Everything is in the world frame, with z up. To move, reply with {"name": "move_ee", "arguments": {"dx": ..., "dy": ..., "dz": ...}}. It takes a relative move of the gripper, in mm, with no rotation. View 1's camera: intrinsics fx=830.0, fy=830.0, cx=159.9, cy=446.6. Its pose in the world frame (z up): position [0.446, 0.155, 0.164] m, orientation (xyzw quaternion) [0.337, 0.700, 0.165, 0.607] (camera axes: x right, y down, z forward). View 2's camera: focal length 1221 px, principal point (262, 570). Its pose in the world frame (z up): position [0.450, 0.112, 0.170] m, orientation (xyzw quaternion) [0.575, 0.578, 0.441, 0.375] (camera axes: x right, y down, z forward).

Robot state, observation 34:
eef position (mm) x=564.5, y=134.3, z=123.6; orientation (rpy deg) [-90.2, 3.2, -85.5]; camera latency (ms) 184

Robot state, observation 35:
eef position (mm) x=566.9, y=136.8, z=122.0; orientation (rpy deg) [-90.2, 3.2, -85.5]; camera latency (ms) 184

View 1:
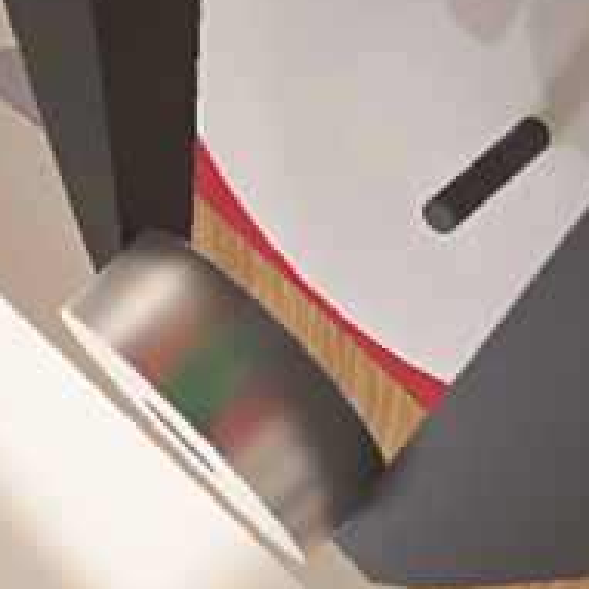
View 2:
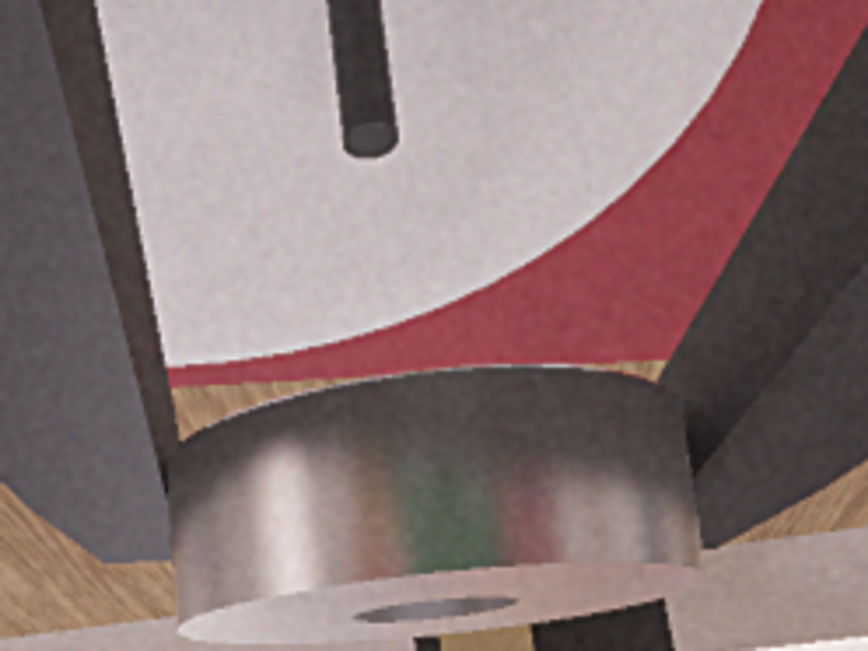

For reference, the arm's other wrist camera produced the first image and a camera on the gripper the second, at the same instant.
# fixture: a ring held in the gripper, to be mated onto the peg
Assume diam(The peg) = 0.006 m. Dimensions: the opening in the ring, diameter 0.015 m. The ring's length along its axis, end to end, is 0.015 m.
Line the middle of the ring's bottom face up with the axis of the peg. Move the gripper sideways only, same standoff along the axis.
{"name": "move_ee", "arguments": {"dx": 5.1, "dy": 0.4, "dz": 0.0}}
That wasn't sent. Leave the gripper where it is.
{"name": "move_ee", "arguments": {"dx": 0.0, "dy": 0.0, "dz": 0.0}}
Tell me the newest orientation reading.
[-90.2, 3.2, -85.5]
